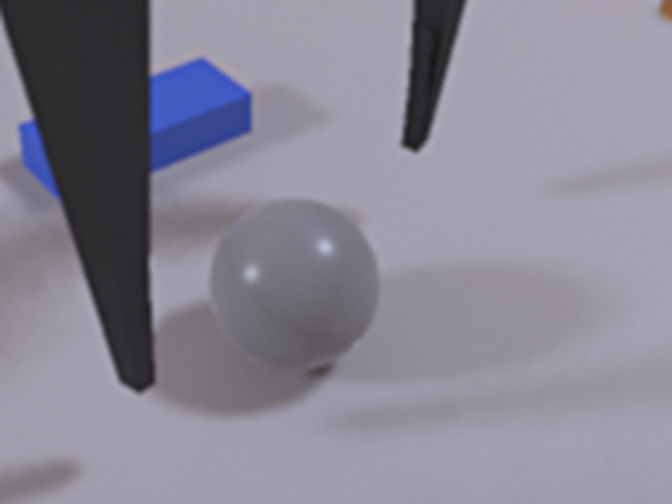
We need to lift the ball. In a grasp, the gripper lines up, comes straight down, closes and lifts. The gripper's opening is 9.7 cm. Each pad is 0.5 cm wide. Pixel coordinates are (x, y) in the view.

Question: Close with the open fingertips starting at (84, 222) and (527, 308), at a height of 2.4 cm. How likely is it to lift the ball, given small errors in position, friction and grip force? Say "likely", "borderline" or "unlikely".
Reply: borderline
